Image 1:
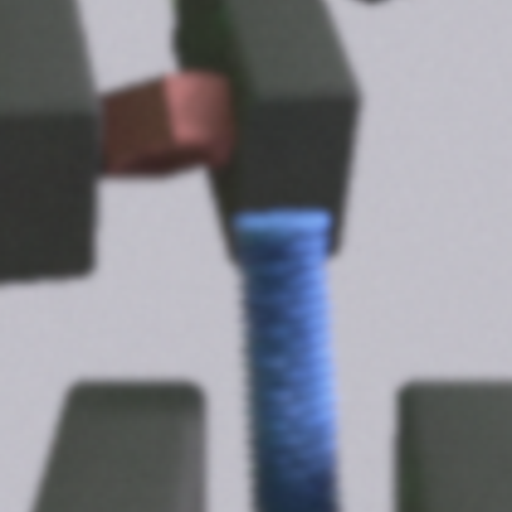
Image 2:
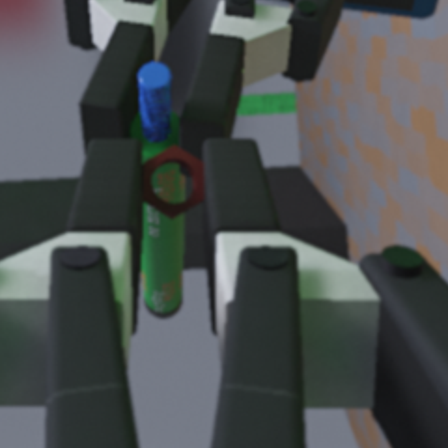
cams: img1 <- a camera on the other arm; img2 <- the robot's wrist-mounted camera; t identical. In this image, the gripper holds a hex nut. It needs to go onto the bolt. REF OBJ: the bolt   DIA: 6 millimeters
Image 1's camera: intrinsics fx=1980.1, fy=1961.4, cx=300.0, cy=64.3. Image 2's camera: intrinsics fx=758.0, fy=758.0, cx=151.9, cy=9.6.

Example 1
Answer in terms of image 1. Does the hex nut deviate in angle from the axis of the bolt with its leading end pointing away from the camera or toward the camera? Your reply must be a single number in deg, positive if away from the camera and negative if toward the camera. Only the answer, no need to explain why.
-18
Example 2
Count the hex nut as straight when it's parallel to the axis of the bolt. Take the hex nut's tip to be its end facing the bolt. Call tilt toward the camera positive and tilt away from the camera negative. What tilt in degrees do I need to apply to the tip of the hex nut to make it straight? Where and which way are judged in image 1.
-18°
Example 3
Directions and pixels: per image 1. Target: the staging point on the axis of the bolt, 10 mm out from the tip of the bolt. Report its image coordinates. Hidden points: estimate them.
[270, 57]
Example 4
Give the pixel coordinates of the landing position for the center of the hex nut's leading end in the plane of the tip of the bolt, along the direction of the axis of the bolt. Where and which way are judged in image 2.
[172, 192]
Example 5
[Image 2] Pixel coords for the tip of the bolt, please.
[154, 74]
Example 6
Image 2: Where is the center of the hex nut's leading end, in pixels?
[171, 184]
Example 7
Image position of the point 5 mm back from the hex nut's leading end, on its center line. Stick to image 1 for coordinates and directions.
[155, 98]
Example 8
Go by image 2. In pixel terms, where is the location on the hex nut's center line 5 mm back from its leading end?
[174, 180]
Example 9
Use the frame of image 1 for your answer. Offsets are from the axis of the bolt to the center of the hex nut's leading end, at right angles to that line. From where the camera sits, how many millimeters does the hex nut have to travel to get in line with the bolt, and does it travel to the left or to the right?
7 mm, to the right
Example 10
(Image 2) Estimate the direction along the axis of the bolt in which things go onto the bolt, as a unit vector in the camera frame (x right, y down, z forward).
[0.02, 0.63, 0.78]
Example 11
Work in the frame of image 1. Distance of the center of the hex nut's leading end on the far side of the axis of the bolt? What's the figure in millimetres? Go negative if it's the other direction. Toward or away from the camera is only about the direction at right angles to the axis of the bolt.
22
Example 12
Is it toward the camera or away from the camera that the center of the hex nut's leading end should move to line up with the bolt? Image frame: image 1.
toward
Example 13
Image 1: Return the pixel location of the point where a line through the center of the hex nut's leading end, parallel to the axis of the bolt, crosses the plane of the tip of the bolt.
[169, 199]
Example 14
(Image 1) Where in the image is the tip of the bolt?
[279, 219]
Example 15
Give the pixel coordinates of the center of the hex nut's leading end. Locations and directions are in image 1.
[167, 162]
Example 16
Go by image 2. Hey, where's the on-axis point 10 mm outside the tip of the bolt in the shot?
[153, 42]
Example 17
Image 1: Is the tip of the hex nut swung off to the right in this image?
Yes.
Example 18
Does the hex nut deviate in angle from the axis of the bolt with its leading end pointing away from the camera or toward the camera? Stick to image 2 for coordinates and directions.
away
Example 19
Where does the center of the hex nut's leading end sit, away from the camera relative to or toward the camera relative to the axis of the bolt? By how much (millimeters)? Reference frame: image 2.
toward, 23 mm
